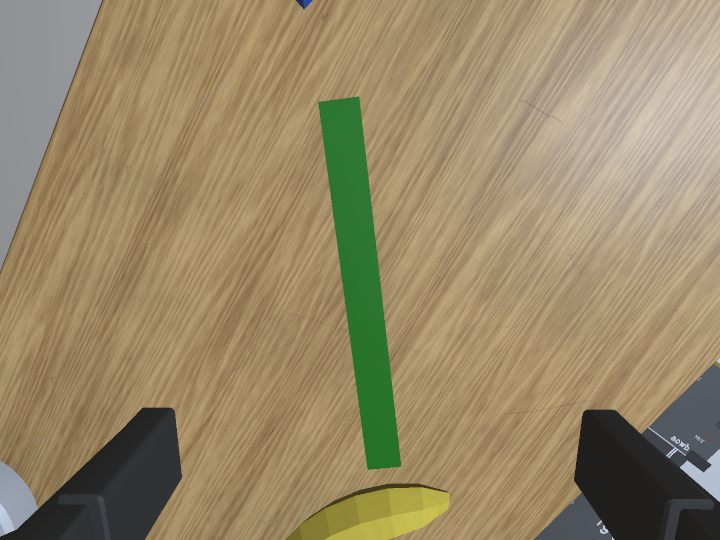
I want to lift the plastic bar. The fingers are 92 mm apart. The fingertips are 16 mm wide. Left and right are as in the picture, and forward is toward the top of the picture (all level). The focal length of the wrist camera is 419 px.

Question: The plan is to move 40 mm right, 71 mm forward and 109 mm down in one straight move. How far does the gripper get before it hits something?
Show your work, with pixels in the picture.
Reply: Path of the gripper's tip: (377, 444) to (461, 150)
Height above the table: 129 mm to 20 mm
Nothing is in the way.
Answer: All the way

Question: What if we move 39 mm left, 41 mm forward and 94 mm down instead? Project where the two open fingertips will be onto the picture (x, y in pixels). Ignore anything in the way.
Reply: (173, 222) and (387, 223)

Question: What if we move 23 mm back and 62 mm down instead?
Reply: (253, 395) and (490, 396)

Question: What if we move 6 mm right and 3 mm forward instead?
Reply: (205, 432) and (606, 434)

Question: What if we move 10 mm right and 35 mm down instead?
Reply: (259, 373) and (553, 374)

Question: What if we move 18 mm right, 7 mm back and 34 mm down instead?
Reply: (285, 398) and (580, 399)
